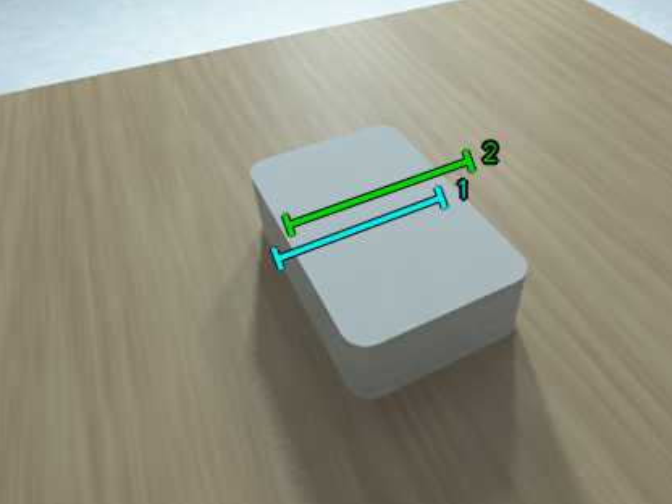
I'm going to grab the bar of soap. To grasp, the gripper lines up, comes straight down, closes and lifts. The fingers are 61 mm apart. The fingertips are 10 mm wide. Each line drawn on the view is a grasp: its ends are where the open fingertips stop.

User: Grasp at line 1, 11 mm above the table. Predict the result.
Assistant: It's held firmly, and lifts cleanly.
